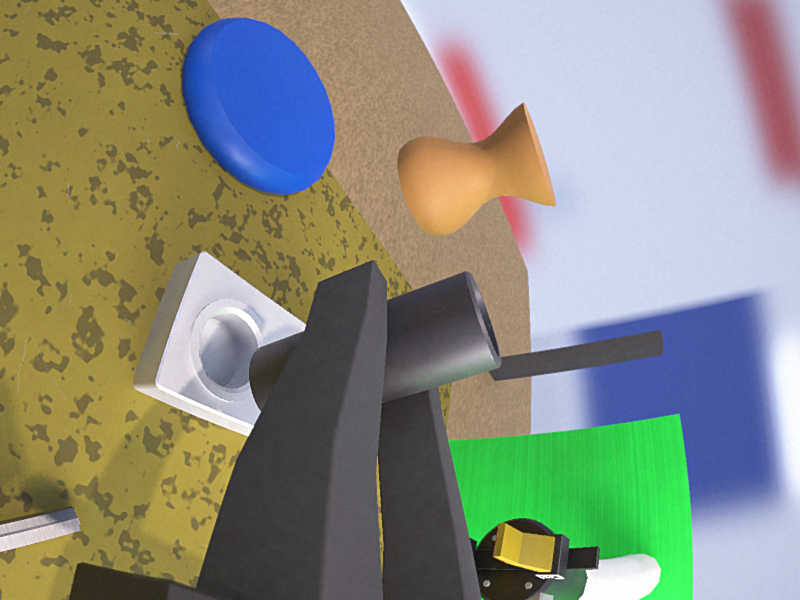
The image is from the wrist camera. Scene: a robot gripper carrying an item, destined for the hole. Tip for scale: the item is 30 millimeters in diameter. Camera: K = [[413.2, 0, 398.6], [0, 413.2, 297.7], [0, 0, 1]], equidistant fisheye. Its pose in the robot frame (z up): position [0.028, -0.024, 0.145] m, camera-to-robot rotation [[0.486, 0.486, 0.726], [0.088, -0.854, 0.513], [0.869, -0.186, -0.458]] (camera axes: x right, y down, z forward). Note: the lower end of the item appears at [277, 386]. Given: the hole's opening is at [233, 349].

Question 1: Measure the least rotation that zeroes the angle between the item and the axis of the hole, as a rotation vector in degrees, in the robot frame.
[13, -5, 0]
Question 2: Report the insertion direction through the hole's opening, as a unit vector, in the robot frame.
[0.00, 0.00, -1.00]
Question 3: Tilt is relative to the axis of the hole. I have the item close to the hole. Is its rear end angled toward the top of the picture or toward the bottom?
Top
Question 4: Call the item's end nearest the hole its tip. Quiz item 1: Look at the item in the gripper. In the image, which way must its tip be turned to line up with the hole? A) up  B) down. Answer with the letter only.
A
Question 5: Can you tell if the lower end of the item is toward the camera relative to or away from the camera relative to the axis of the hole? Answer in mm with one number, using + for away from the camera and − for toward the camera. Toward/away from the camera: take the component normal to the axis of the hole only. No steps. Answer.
-0.8
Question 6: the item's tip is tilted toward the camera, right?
yes
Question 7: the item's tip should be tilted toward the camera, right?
no
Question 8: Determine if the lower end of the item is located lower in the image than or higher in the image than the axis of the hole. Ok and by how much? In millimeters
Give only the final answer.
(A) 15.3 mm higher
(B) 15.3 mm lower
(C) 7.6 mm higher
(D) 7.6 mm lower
B
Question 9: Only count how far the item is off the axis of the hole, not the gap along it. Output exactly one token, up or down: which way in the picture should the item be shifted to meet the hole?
up
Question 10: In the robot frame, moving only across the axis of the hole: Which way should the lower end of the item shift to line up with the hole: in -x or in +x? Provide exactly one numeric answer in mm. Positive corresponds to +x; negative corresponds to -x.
-6.4
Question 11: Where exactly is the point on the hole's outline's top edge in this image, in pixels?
[229, 311]
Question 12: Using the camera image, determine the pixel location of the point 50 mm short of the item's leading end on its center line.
[407, 344]
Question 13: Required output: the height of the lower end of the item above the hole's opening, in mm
22.8 mm
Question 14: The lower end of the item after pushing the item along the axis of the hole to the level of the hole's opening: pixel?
[237, 389]
